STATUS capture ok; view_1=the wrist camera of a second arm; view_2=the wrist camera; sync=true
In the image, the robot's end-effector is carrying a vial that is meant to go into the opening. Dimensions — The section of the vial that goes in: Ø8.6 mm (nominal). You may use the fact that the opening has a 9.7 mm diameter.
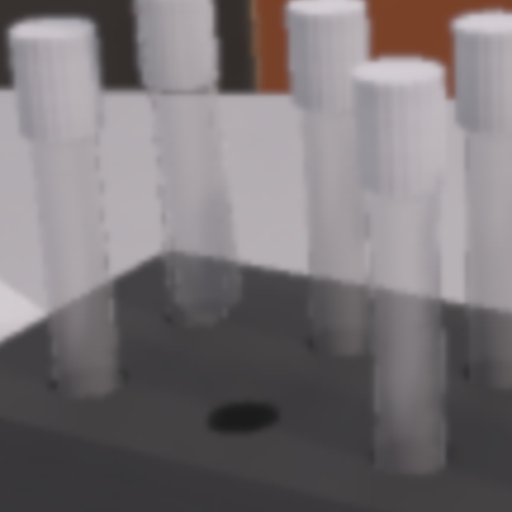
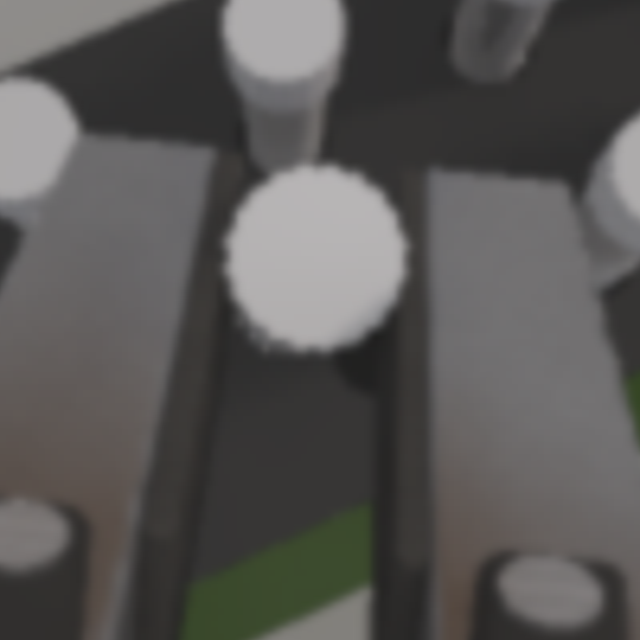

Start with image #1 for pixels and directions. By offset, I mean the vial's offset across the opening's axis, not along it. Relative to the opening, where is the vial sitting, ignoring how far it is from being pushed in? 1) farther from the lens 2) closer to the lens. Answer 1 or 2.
1

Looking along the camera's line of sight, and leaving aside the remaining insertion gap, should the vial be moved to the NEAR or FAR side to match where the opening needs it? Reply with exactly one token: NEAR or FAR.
NEAR

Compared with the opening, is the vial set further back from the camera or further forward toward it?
Further back

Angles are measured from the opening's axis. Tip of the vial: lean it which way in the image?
Left

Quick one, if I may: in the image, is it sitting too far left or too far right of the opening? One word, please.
left

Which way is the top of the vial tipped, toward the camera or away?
toward
